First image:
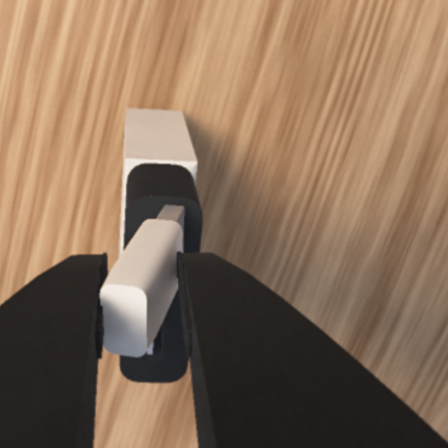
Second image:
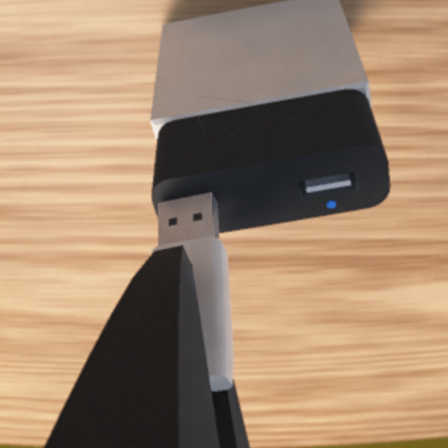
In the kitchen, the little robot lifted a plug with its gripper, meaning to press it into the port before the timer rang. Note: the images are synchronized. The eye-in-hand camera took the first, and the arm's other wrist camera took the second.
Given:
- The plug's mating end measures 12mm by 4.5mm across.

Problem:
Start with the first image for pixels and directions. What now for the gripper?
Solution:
Tilt the plug's rear end 15° right and 3° away from the camera, pivoting on its tip. Roll it 4° clockwise, as seen from its rear end. Shift the plug 7.2 mm left and 29.2 mm away from the camera. Then guide it straight in.
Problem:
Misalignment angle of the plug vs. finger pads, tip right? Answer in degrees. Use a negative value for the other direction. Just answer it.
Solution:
15
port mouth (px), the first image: (154, 340)
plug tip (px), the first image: (174, 230)
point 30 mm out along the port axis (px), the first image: (160, 419)
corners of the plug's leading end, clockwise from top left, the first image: (164, 204), (184, 205), (183, 255), (164, 253)
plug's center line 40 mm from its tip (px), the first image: (125, 317)
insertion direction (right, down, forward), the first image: [-0.04, -0.40, 0.91]
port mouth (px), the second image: (328, 185)
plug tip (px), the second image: (187, 202)
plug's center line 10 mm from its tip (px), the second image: (188, 242)
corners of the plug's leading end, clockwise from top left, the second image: (157, 202), (212, 191), (217, 202), (164, 213)
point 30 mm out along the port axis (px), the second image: (348, 287)
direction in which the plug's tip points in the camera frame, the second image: [-0.03, -0.78, 0.62]
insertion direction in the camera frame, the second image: [0.01, -0.59, 0.81]
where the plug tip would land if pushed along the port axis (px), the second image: (187, 199)
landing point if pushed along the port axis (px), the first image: (174, 228)
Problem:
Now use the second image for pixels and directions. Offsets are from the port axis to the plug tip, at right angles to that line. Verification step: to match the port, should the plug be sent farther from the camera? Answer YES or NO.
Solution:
NO
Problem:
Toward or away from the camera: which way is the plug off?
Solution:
Away from the camera
